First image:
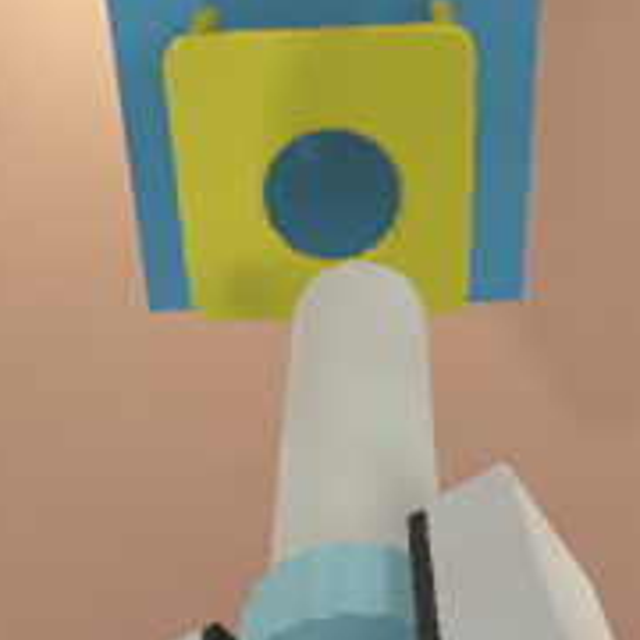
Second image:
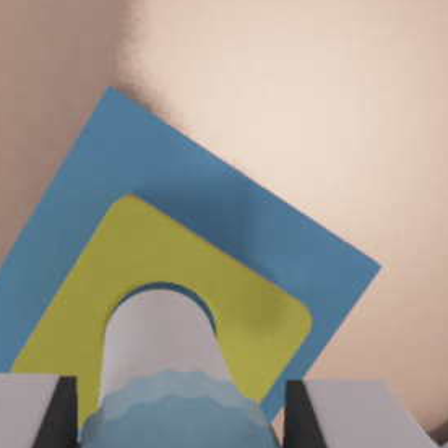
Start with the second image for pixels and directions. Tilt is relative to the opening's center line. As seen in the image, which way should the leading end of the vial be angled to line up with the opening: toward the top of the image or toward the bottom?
top
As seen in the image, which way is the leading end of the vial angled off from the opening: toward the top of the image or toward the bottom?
bottom
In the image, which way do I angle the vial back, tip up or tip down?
Tip up
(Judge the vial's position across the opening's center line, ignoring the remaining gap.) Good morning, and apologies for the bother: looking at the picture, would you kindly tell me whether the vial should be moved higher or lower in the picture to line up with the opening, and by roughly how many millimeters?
Lower, by 7 mm
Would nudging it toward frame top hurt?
Yes
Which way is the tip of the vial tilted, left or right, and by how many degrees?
Left, 2 degrees
